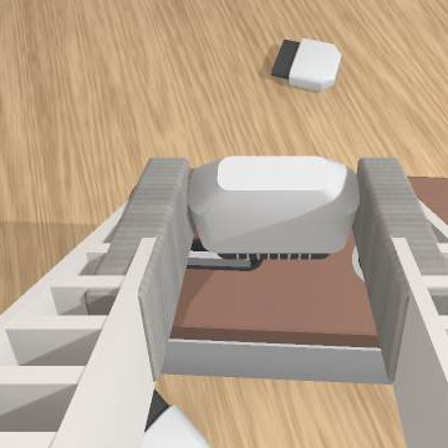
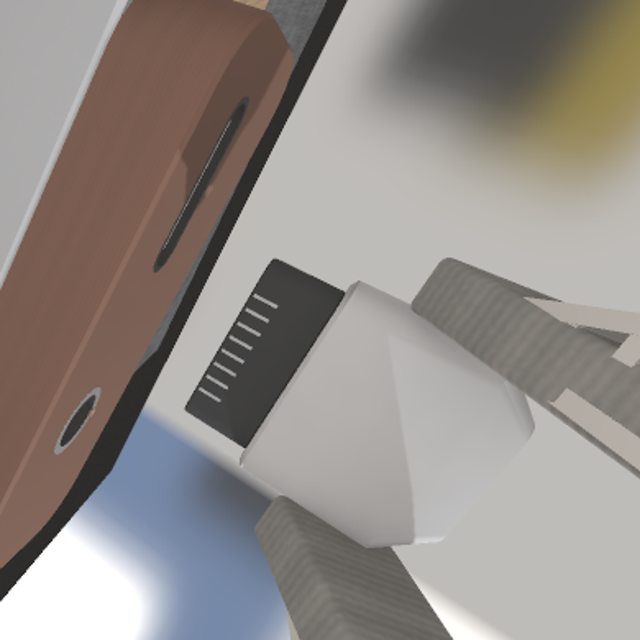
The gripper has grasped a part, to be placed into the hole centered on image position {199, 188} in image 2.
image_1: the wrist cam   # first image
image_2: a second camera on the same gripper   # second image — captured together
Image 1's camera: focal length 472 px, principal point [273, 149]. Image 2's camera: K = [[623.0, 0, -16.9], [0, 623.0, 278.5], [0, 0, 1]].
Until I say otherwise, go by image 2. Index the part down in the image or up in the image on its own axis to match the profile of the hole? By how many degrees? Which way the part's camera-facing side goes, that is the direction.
Up, 2.4°

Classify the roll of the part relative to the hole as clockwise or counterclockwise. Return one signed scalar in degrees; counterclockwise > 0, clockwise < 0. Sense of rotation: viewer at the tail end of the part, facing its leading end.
+2.4

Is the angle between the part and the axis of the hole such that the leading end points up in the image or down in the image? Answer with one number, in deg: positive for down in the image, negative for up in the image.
0.0

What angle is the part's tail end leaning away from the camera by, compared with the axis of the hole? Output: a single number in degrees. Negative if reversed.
0.0

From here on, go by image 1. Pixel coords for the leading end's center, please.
[273, 247]

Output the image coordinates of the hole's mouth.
[207, 253]

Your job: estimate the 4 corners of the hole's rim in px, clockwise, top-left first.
[159, 240], [259, 244], [258, 267], [154, 263]

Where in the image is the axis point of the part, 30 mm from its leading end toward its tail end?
[273, 188]

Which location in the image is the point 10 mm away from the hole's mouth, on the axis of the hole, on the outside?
[203, 239]

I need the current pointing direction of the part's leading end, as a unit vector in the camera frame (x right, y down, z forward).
[0.00, 0.55, 0.84]

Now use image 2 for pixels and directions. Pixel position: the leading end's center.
[227, 337]

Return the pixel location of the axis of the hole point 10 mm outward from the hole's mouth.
[258, 216]

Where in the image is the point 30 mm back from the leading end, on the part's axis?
[434, 453]

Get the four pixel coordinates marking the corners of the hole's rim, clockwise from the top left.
[239, 101], [247, 107], [164, 264], [153, 267]

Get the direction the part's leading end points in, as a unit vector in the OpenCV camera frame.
[-0.76, -0.48, 0.43]

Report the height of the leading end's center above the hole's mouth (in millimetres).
15.2 mm

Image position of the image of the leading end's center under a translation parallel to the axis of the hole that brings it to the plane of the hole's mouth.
[141, 289]

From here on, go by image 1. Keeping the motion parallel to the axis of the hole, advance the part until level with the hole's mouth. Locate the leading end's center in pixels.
[273, 268]

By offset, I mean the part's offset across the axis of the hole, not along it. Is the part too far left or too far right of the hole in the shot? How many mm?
Right, 16.9 mm

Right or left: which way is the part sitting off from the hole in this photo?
right
